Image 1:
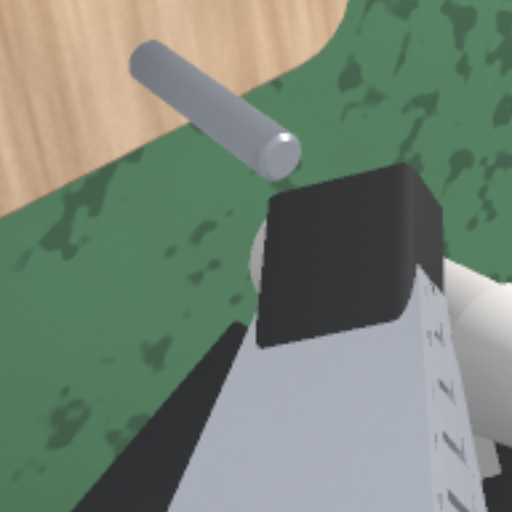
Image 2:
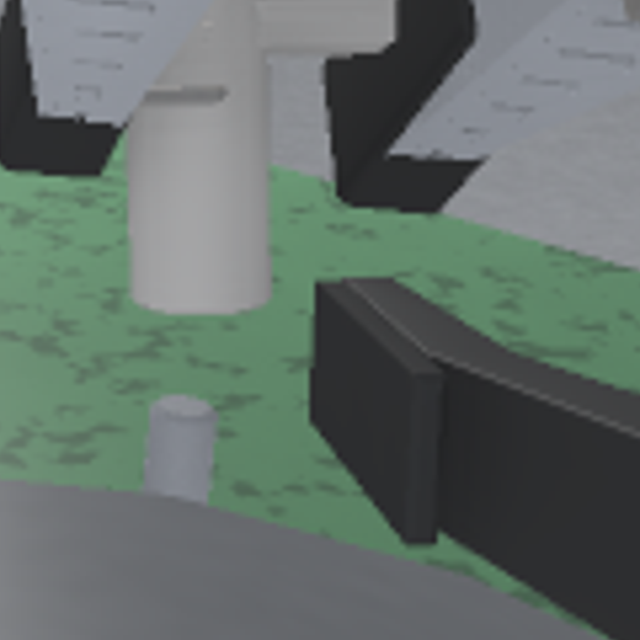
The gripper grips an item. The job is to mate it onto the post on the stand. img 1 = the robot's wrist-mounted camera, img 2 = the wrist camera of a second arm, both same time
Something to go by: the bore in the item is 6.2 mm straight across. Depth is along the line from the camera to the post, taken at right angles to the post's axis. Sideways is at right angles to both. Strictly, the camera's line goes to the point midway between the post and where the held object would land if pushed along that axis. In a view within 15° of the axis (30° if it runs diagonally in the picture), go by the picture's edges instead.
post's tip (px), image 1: [283, 159]
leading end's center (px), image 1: [293, 249]
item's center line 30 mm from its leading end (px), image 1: [496, 359]
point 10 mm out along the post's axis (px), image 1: [334, 197]
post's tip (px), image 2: [184, 405]
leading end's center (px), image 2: [200, 299]
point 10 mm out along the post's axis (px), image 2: [196, 295]
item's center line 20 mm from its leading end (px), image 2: [194, 53]
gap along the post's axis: 12 mm
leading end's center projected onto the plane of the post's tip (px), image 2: [185, 437]
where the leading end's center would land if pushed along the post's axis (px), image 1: [232, 199]
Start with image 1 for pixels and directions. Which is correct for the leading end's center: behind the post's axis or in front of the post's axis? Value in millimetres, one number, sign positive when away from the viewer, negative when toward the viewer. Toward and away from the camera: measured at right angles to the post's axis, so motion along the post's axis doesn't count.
-3
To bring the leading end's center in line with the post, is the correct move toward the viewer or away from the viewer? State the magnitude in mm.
away, 3 mm
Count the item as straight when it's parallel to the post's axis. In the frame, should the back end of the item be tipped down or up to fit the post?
down
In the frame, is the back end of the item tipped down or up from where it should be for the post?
up
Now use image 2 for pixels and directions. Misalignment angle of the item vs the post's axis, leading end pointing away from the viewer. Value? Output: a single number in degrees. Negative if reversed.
-4
